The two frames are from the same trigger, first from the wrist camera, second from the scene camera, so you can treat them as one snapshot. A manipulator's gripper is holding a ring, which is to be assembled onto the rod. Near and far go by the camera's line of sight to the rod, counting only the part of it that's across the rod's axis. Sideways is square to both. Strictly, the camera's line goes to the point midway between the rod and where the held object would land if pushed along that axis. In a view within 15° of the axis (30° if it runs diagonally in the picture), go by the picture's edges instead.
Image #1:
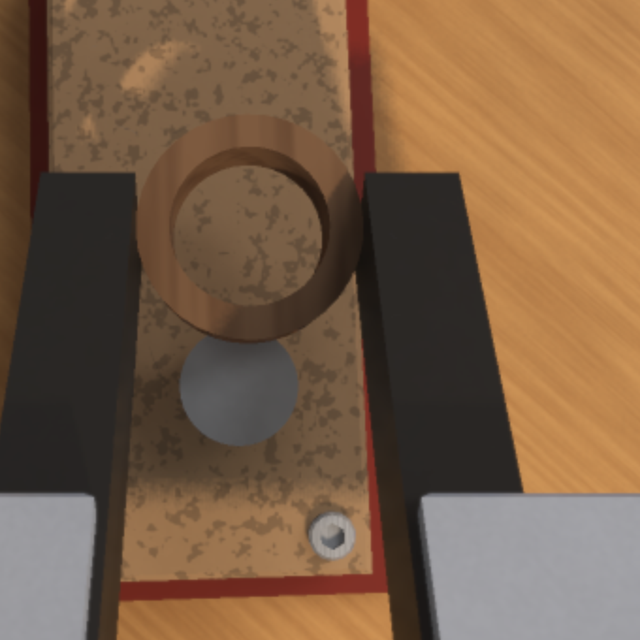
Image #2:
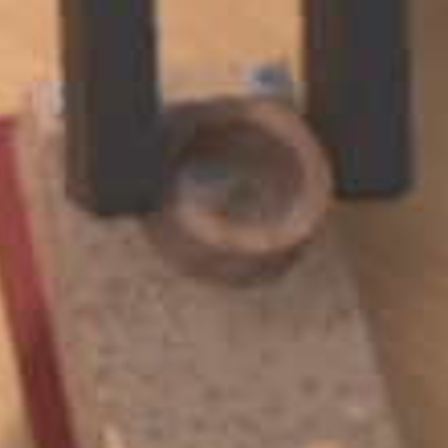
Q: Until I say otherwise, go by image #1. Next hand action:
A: Move the ring 17 mm toward the bottom of the picture. Then push it straight on.
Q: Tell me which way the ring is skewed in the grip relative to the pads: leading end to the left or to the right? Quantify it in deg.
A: 0 degrees
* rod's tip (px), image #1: (239, 385)
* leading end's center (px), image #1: (247, 238)
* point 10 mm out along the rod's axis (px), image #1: (239, 385)
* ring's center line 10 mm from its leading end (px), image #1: (249, 227)
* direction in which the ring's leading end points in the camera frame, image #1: [0.00, 0.14, 0.99]
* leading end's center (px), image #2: (223, 213)
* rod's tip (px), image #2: (193, 141)
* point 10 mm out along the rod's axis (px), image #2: (207, 105)
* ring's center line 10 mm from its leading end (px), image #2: (239, 176)
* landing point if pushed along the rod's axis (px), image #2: (210, 242)
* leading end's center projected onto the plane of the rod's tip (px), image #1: (246, 247)
